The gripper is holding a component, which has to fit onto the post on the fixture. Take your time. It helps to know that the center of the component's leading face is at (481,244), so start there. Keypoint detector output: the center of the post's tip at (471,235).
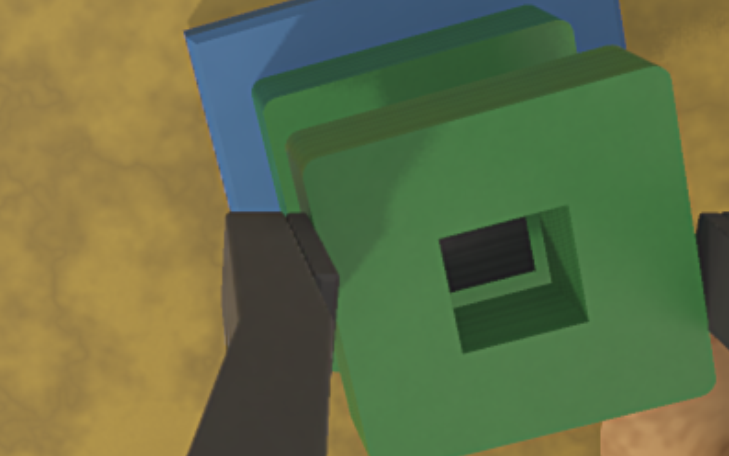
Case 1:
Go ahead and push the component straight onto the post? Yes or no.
Yes. It's lined up and straight, so push it straight on.
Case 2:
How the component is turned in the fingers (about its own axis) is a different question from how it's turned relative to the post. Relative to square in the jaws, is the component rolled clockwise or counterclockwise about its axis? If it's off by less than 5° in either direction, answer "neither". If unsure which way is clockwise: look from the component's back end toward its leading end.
counterclockwise
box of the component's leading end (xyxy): [281, 39, 672, 429]
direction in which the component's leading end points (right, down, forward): [0.01, -0.32, 0.95]
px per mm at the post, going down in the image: 8.9
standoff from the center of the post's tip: 3.0 mm
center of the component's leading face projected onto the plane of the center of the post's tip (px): (473,234)
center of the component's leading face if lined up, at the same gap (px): (479,244)
